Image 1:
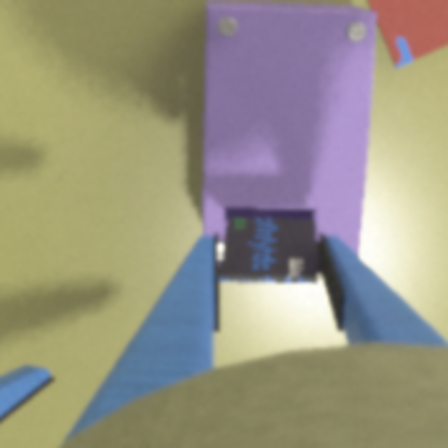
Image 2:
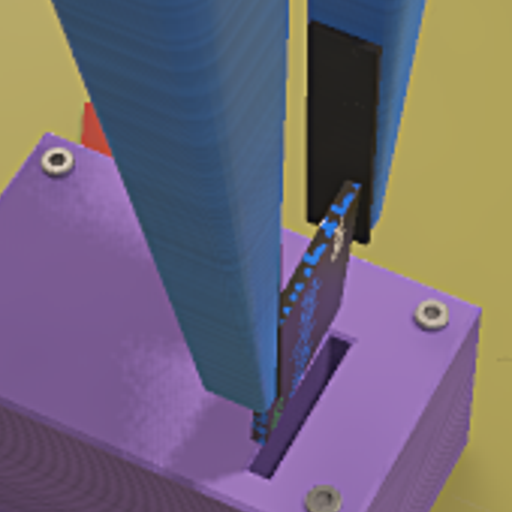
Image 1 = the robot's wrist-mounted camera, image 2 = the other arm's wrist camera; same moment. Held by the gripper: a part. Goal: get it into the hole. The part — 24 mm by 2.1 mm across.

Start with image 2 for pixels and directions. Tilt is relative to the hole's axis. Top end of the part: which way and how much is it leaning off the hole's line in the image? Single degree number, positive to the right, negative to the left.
4.5°
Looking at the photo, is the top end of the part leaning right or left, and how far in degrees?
Right, 4.5°
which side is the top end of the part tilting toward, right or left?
right
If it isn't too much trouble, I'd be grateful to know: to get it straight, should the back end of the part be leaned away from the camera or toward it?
Away
